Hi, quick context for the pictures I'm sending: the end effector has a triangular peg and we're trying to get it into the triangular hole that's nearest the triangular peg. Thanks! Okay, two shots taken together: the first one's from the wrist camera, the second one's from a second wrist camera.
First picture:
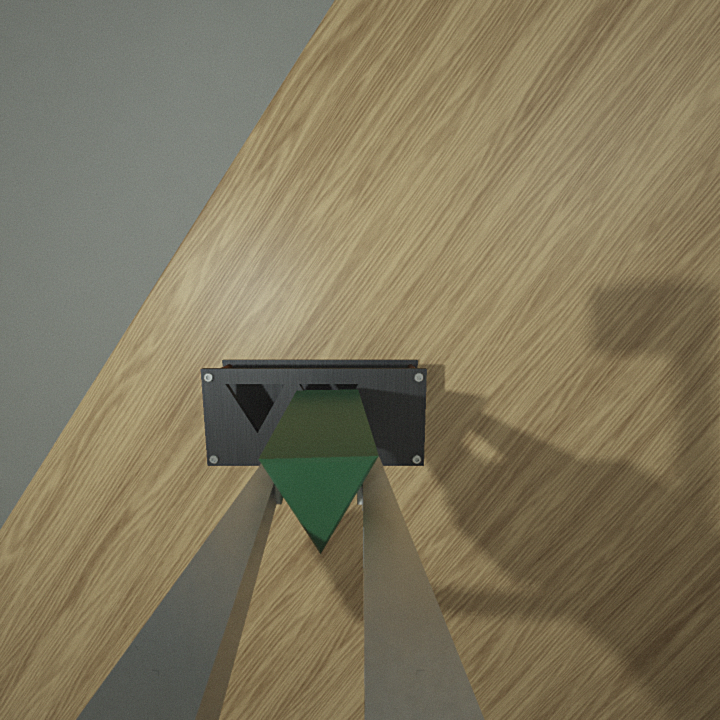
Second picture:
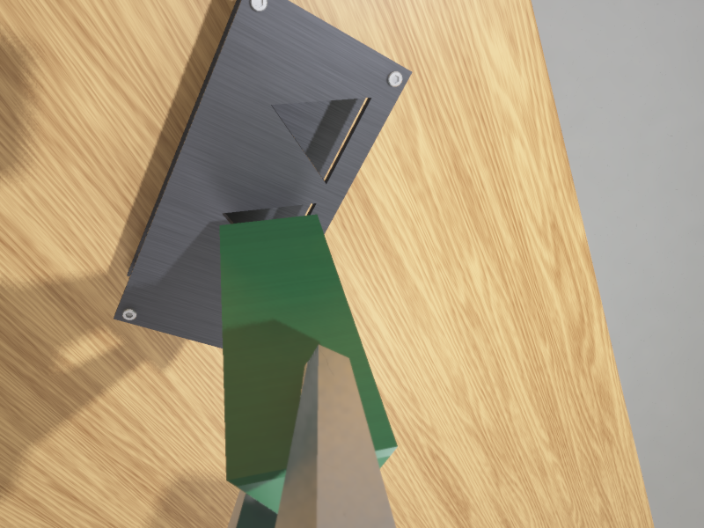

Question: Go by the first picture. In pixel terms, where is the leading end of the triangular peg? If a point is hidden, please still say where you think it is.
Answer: (327, 406)
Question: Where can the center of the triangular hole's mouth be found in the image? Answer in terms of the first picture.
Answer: (329, 400)
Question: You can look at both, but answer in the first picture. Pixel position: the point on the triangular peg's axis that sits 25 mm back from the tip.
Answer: (326, 417)
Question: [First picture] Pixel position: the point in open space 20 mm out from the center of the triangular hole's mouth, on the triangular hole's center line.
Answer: (326, 409)
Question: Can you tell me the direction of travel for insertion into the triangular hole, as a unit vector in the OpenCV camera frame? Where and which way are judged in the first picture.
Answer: [0.00, -0.16, 0.99]
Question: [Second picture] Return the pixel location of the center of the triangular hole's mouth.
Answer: (272, 232)
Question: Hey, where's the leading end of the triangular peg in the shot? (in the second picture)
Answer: (271, 242)
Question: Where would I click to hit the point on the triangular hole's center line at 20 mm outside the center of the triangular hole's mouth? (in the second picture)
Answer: (276, 254)
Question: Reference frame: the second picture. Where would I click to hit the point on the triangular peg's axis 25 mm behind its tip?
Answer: (277, 275)
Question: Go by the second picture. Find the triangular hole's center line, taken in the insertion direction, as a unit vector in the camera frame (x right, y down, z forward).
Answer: [-0.21, -0.48, 0.85]
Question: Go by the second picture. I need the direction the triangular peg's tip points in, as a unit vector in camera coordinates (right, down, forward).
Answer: [-0.22, -0.54, 0.81]
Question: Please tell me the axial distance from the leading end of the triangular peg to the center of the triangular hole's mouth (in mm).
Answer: 10
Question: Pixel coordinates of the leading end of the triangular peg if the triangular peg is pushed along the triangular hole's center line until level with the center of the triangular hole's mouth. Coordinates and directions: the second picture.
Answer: (269, 231)
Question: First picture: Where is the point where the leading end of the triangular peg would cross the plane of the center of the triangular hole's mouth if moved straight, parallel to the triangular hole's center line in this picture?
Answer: (329, 402)
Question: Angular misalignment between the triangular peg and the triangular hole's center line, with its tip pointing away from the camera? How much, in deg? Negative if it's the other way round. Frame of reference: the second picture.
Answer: -5
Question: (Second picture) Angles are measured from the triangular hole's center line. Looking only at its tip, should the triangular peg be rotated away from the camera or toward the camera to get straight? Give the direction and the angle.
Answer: Away from the camera, 5°
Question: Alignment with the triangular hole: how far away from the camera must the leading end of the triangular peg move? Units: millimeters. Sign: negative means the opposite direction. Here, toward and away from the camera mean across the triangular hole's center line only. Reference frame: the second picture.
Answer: +1
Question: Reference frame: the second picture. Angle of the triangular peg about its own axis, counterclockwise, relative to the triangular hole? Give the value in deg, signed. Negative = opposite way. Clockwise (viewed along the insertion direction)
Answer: 0
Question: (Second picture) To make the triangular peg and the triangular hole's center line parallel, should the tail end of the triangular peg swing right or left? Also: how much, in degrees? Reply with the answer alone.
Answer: 0°
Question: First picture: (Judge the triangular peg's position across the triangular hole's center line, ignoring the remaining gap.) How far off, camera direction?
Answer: 1 mm too far from the camera.
